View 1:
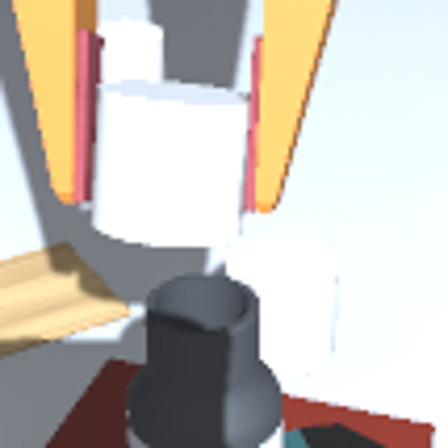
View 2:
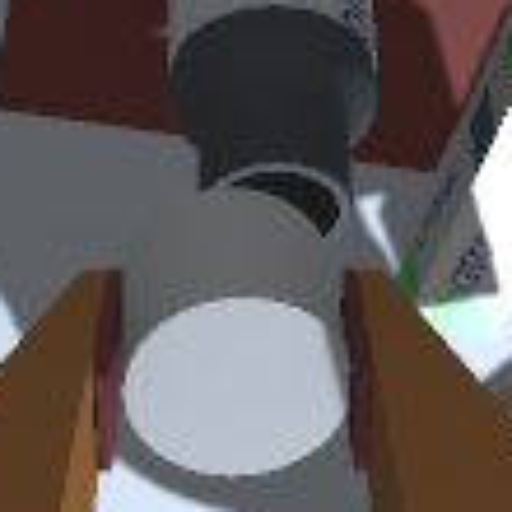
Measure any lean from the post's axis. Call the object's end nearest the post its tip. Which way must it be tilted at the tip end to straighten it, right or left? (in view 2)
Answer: right
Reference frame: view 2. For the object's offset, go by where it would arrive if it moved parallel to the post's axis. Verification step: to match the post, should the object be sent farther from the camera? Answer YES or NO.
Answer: YES
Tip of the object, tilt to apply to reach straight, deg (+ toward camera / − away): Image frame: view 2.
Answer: 17°
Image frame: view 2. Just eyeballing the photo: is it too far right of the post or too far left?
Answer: It's too far left.
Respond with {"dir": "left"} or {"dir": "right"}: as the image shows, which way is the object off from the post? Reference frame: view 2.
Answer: {"dir": "left"}
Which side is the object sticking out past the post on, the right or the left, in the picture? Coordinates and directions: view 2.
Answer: left
